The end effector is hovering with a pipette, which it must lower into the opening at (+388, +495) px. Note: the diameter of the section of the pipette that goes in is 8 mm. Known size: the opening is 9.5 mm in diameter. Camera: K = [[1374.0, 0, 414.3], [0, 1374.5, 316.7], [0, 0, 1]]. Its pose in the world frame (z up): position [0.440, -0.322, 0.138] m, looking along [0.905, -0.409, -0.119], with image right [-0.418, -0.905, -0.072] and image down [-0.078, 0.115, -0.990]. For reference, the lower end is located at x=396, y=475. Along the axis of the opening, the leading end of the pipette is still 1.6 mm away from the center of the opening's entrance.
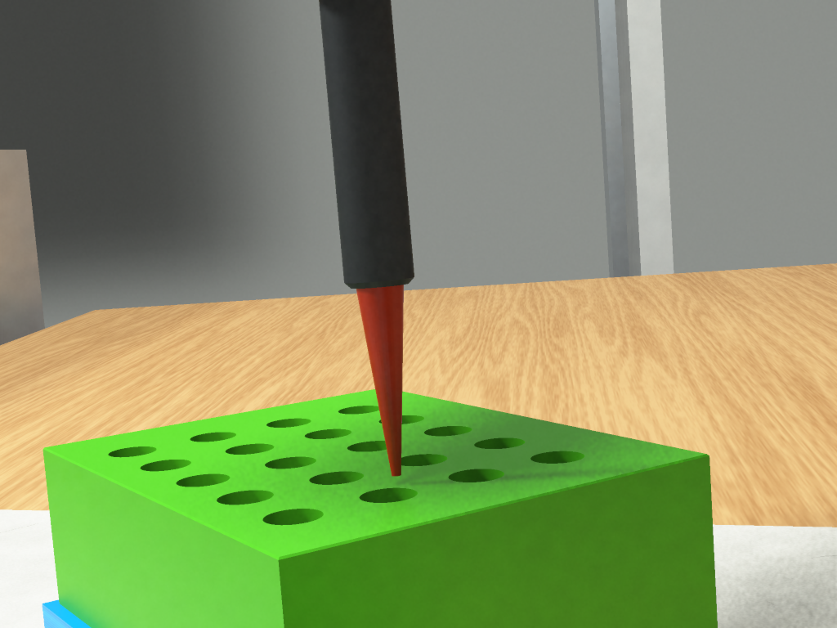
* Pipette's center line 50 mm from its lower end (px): x=370, y=176
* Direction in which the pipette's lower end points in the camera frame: [0.09, 0.99, 0.07]
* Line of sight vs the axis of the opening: 76°
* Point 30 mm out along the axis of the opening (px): x=374, y=312
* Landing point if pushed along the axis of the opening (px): x=397, y=484
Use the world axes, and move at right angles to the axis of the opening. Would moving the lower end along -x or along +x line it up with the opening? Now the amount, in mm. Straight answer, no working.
-x, 5.5 mm
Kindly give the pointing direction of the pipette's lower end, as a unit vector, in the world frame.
[-0.05, 0.01, -1.00]
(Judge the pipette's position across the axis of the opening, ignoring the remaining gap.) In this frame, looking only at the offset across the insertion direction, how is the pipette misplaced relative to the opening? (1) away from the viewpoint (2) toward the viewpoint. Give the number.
1
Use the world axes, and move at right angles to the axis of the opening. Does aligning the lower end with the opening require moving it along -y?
No
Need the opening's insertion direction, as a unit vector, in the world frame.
[0.00, 0.00, -1.00]
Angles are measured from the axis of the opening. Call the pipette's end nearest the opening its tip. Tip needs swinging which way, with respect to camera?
Away from the camera.
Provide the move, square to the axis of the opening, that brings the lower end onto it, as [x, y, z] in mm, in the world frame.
[-5.5, 4.0, 0.0]
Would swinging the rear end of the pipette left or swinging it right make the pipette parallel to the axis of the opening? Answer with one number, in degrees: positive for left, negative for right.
-1
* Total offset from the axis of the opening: 6.8 mm
